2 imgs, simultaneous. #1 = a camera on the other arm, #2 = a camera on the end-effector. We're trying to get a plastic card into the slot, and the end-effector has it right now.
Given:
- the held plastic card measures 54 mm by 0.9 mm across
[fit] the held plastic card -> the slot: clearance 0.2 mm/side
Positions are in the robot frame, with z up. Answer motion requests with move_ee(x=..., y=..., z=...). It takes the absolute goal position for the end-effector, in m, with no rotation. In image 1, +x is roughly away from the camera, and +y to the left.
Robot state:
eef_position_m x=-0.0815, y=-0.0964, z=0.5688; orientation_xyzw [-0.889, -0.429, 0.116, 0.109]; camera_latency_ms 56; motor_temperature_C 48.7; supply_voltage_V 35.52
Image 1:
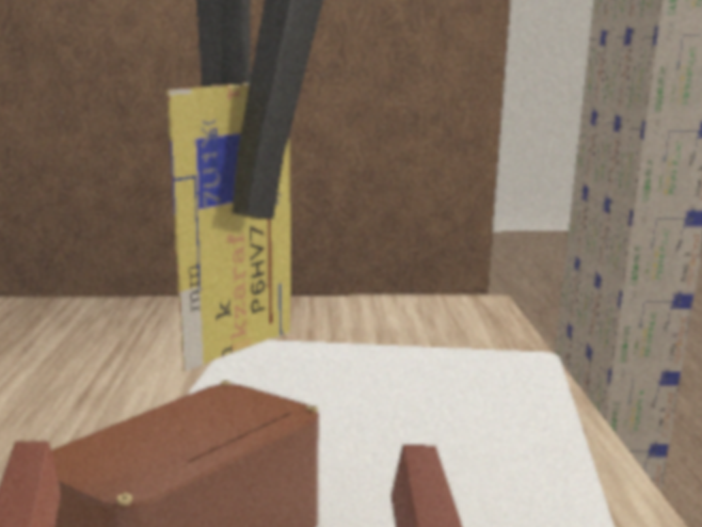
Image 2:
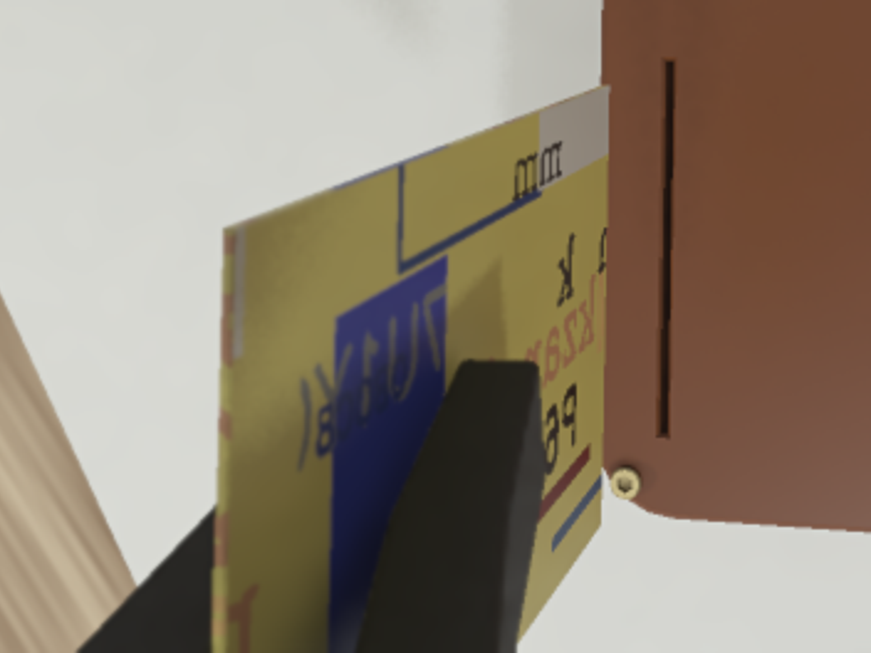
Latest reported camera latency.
56 ms

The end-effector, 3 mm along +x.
move_ee(x=-0.0785, y=-0.0964, z=0.5688)
